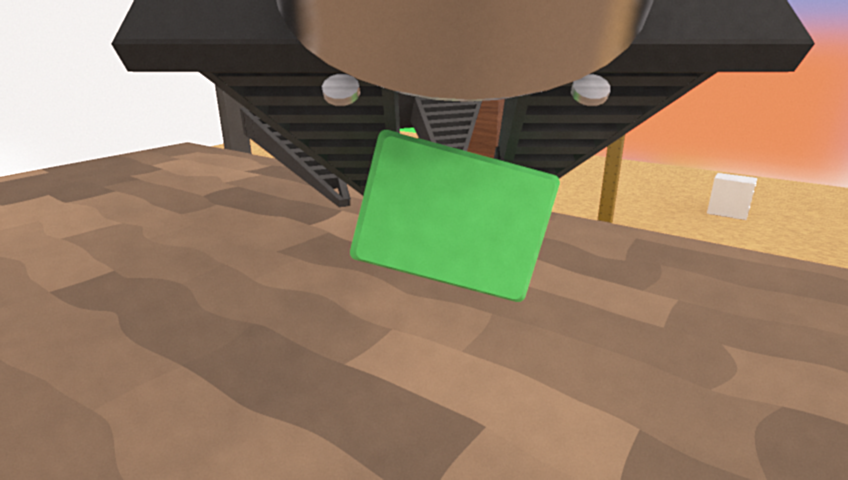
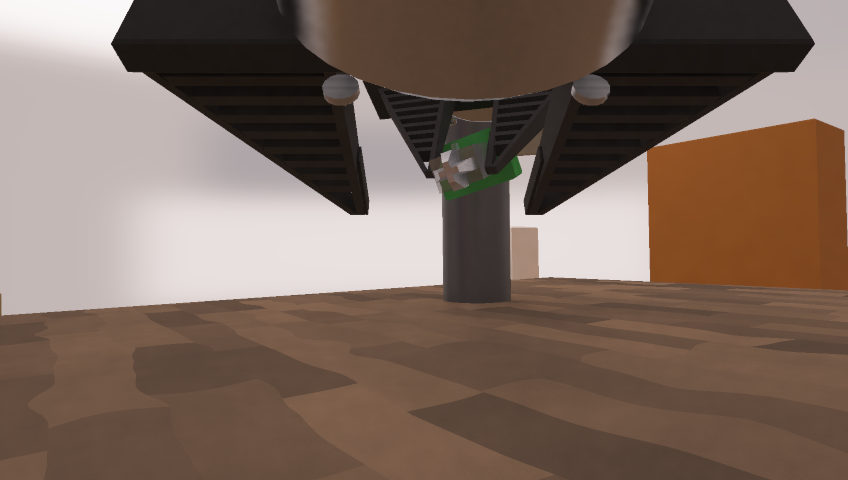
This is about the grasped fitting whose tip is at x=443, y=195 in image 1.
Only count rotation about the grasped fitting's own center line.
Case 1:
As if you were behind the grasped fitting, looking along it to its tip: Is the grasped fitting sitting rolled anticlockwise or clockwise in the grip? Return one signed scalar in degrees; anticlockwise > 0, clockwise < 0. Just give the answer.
-15
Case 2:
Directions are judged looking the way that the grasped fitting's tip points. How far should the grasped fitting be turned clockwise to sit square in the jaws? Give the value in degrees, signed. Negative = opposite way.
-15
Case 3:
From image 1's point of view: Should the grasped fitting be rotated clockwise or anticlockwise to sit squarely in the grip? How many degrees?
15 degrees anticlockwise
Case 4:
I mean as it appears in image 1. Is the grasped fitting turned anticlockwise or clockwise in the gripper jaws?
Clockwise
